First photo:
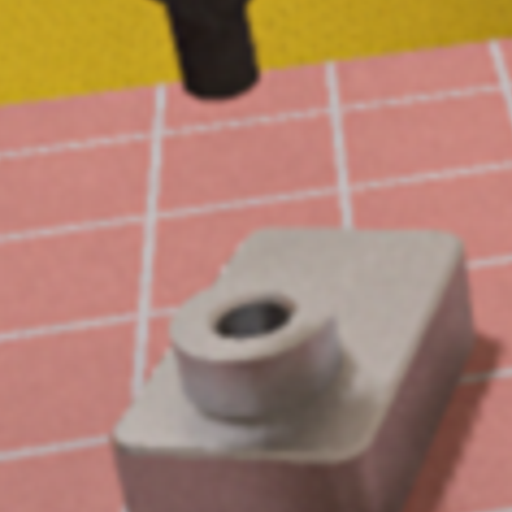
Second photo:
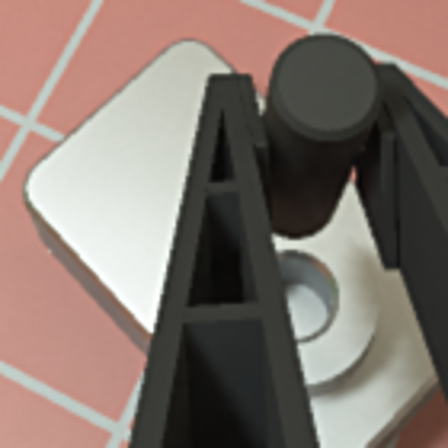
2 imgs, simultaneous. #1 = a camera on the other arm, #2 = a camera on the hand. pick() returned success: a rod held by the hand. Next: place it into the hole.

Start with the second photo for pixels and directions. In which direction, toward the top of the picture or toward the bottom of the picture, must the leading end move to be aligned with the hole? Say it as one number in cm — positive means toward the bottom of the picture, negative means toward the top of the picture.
+0.25
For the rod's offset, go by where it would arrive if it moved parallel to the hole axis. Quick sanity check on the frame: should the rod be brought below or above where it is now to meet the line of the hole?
Below
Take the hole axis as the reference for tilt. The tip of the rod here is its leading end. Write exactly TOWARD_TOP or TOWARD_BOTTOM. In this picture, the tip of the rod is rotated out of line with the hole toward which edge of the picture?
TOWARD_TOP
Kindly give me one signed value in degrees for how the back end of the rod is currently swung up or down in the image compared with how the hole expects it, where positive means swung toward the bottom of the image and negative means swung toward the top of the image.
+3°
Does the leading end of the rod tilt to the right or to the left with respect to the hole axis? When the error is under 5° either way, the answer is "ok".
ok
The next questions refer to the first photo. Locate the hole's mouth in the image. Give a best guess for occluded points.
[252, 315]
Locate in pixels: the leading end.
[223, 85]
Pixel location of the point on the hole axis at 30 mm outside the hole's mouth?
[217, 139]
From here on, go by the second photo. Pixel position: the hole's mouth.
[292, 296]
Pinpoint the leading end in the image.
[292, 196]
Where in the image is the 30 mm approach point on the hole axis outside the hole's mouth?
[296, 234]
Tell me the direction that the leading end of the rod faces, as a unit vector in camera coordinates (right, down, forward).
[0.02, 0.47, 0.88]
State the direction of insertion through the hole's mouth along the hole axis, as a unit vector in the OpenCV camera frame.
[0.08, 0.51, 0.86]
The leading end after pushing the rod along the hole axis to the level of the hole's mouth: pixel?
[287, 278]
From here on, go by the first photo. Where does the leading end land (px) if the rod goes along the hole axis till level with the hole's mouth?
[265, 307]
